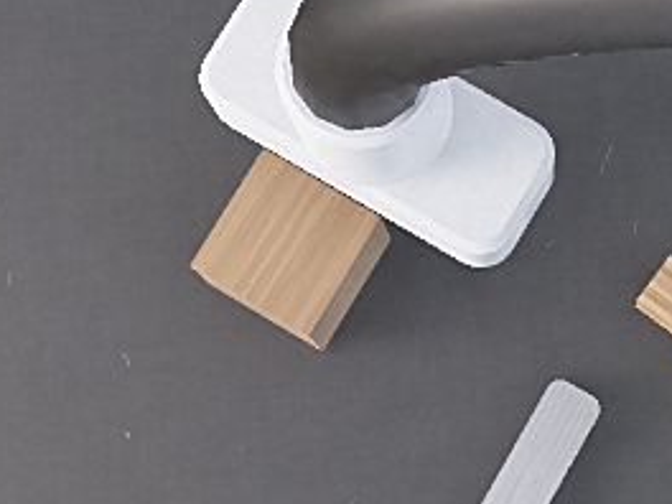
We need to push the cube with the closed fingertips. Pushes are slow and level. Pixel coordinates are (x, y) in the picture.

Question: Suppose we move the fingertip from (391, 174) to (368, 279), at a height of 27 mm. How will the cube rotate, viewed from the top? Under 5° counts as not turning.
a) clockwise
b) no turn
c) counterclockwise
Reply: a
